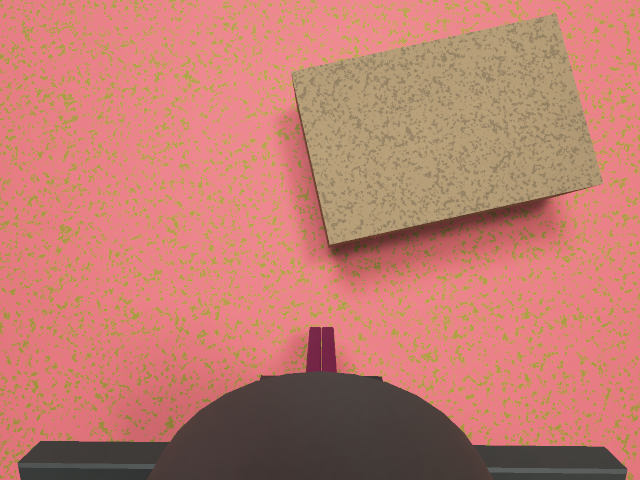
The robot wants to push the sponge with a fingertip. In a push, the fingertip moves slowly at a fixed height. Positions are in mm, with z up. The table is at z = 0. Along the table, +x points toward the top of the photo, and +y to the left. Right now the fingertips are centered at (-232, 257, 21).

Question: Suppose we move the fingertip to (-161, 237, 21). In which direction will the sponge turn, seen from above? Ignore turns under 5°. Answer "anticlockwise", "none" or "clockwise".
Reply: clockwise
